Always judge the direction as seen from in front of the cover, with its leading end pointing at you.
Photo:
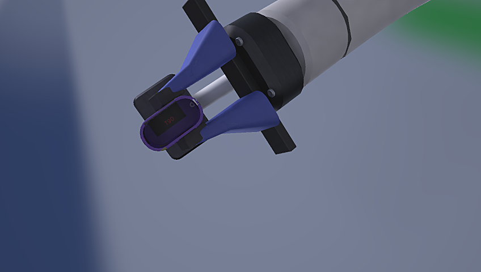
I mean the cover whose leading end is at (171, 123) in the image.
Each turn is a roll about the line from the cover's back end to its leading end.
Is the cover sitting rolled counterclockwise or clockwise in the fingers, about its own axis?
counterclockwise
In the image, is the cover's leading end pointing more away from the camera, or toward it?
toward
